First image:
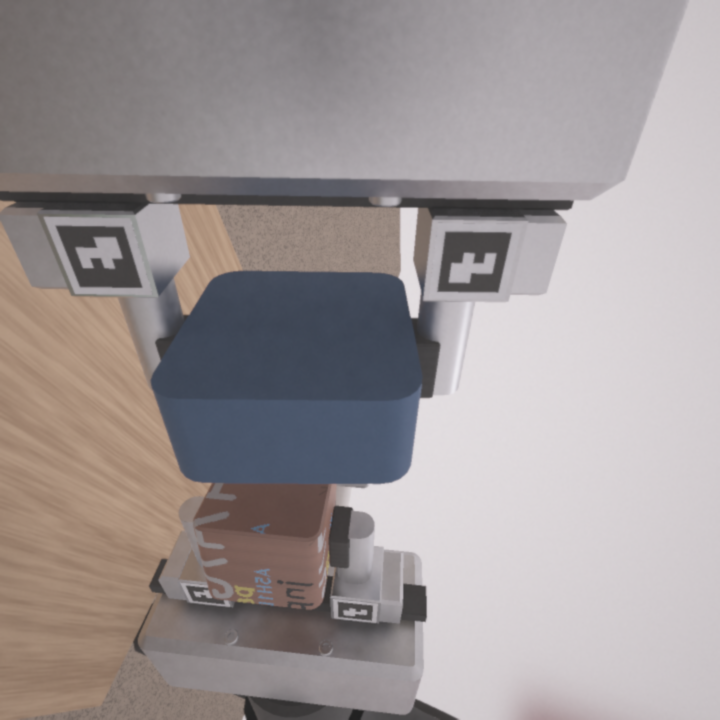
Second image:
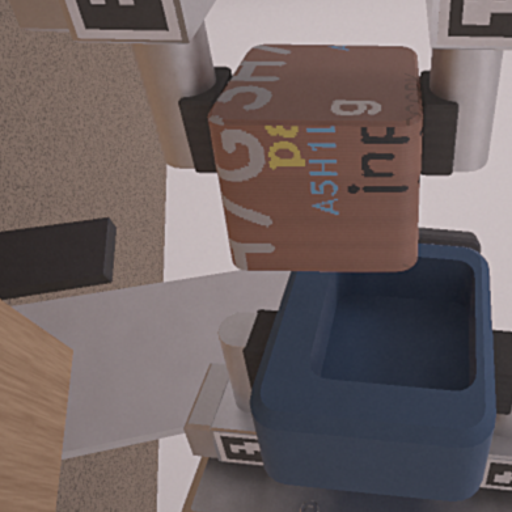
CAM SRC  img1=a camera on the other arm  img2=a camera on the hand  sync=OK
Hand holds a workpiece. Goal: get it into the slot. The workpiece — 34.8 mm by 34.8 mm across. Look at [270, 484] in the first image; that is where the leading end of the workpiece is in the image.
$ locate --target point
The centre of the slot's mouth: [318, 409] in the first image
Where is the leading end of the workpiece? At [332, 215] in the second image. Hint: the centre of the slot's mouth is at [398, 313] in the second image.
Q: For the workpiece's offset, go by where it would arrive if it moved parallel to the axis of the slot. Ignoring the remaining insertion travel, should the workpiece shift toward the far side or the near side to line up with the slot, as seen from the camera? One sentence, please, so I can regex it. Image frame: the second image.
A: It should shift toward the near side.
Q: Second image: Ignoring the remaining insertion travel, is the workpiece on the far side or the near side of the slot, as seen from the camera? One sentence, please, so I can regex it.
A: It is on the far side.
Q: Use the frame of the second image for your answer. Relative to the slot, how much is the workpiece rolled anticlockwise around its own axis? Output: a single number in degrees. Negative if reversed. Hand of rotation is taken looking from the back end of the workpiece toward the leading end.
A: 5.7
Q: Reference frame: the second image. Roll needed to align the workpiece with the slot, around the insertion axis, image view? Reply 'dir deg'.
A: cw 5.7
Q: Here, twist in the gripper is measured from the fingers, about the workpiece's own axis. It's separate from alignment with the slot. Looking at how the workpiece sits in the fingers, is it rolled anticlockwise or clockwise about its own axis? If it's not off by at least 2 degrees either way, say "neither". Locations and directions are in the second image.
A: neither
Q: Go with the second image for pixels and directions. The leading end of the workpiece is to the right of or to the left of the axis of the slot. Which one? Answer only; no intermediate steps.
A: Left
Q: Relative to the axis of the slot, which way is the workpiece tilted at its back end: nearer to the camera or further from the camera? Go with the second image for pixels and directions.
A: Further
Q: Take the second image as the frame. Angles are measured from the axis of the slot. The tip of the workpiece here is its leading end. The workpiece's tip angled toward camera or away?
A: toward
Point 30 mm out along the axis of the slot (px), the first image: [322, 484]
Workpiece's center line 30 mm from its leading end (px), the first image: [277, 550]
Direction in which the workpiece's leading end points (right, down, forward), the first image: [0.03, -0.86, -0.51]
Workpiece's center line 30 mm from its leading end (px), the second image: [325, 85]
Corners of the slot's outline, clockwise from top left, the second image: [337, 250], [474, 261], [476, 393], [304, 377]
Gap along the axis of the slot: 27.8 mm
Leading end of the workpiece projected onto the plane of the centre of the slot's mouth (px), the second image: [337, 301]
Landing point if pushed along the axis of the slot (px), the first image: [259, 414]
